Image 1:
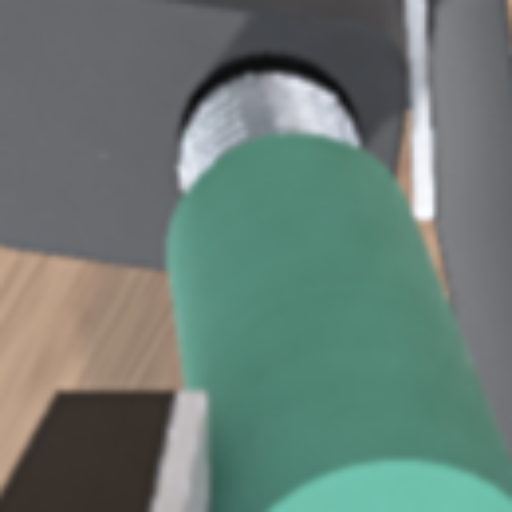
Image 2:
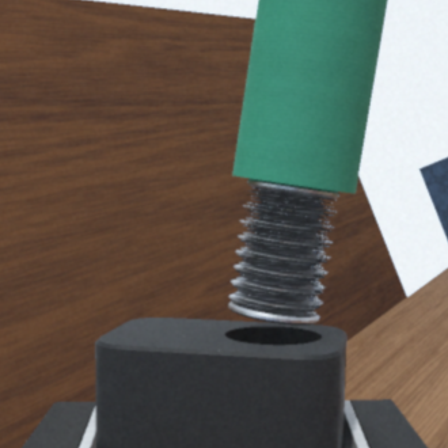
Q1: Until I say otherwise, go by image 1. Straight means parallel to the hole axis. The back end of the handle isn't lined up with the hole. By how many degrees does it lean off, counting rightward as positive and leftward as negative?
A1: +8°
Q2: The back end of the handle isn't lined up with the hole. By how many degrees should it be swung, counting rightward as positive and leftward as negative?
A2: -8°
